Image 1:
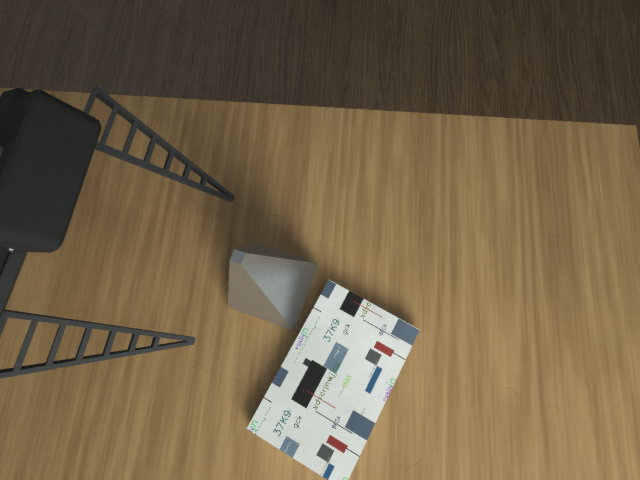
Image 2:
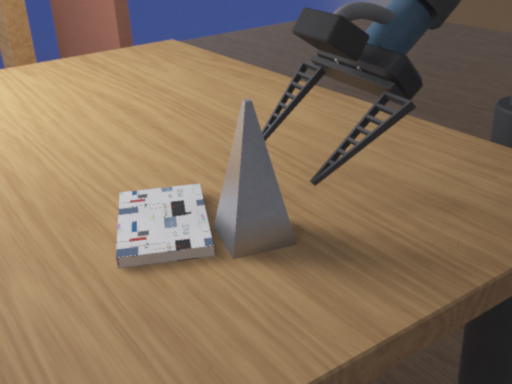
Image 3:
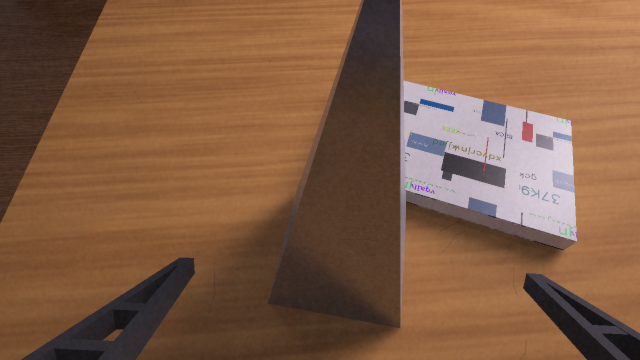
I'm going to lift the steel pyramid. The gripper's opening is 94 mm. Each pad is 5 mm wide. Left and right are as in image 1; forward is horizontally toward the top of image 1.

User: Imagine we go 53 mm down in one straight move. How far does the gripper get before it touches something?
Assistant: All the way
